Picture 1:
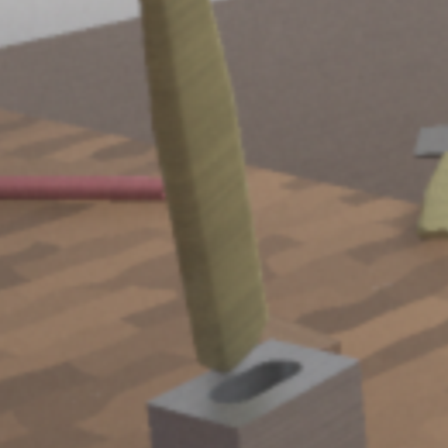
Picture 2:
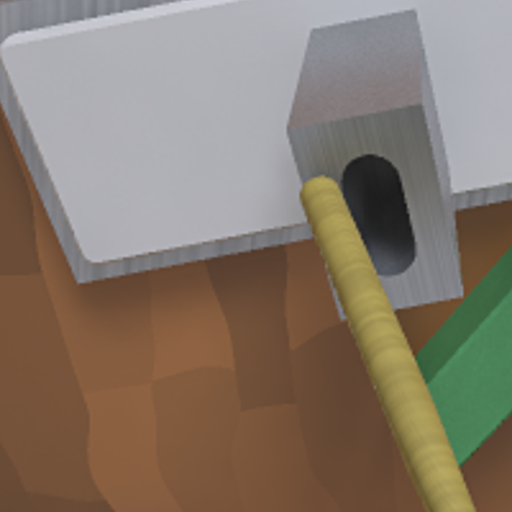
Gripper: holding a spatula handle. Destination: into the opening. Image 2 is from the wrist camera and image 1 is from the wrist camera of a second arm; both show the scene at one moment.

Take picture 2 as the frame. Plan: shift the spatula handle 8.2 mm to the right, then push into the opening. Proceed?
No. Swing the spatula handle's tail end 17° to the left and 12° toward the viewer, pivoting on its leading end. Roll it 3° clockwise, as seen from its tail end. Then make that move, and push it straight in.
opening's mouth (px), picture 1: (255, 380)
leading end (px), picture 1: (236, 355)
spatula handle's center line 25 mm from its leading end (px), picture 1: (215, 238)
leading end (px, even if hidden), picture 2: (323, 207)
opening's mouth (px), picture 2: (379, 217)
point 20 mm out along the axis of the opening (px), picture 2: (378, 270)
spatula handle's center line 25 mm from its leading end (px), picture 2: (368, 313)
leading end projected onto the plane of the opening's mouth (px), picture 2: (324, 203)
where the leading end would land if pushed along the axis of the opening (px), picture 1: (236, 364)
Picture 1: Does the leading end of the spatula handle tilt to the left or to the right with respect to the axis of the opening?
right
